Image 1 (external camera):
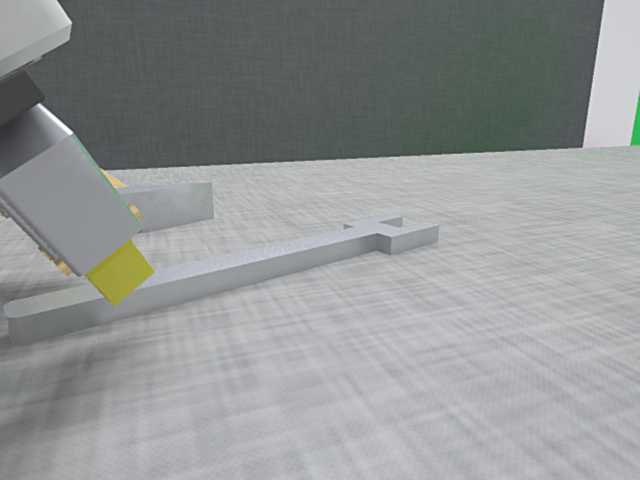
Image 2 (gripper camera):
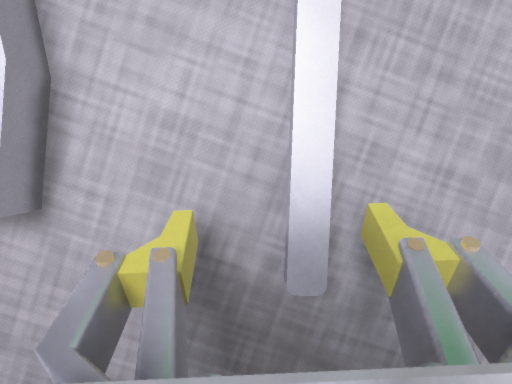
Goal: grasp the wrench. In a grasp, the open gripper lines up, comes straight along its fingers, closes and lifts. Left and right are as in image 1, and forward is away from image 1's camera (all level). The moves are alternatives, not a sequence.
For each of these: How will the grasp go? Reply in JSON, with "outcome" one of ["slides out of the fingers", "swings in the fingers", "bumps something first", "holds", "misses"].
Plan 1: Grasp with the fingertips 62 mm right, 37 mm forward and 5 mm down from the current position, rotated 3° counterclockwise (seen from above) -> {"outcome": "holds"}
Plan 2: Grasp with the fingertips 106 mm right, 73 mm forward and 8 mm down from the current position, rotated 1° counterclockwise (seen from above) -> {"outcome": "holds"}
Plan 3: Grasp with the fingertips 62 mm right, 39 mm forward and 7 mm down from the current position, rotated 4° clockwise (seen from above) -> {"outcome": "holds"}
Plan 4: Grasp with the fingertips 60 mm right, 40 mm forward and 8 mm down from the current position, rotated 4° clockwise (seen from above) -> {"outcome": "holds"}
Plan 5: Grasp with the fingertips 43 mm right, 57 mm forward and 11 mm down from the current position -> {"outcome": "bumps something first"}
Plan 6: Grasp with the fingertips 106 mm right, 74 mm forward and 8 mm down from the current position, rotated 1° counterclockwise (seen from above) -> {"outcome": "holds"}
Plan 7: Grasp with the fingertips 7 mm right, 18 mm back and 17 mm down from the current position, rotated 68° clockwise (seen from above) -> {"outcome": "bumps something first"}
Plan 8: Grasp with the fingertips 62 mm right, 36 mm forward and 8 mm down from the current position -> {"outcome": "holds"}
